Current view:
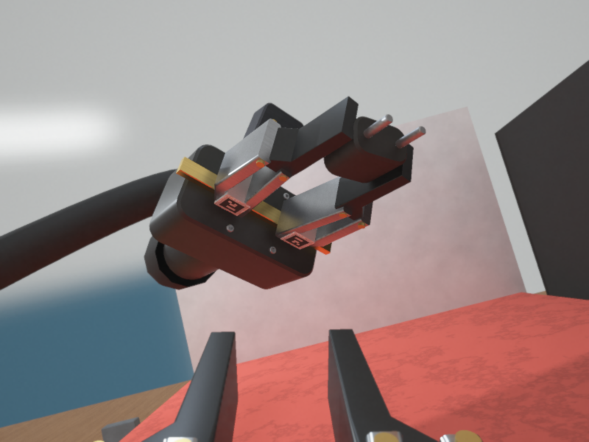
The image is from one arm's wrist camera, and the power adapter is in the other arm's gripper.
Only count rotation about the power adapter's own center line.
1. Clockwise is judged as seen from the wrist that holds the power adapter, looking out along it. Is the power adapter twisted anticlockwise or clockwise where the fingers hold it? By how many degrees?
clockwise, 14 degrees
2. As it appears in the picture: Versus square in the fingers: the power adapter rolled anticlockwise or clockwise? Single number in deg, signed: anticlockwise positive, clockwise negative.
14
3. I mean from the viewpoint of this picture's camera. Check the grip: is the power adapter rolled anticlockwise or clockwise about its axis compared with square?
anticlockwise
